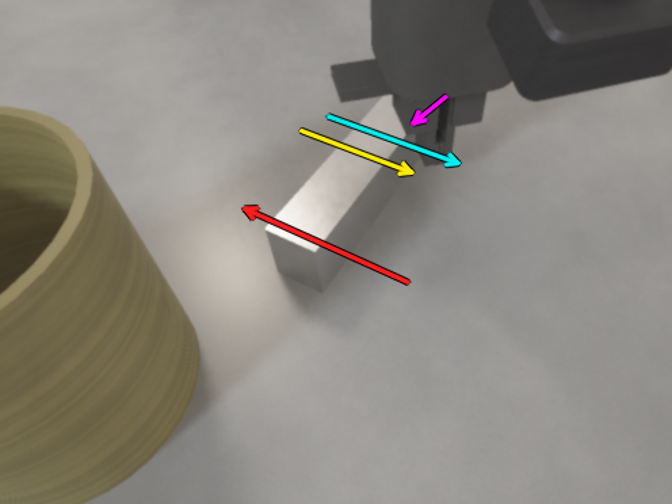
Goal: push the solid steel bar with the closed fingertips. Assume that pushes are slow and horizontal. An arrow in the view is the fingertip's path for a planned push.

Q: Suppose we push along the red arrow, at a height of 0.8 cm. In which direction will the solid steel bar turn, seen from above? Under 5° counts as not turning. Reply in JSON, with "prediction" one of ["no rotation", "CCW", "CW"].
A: {"prediction": "CW"}
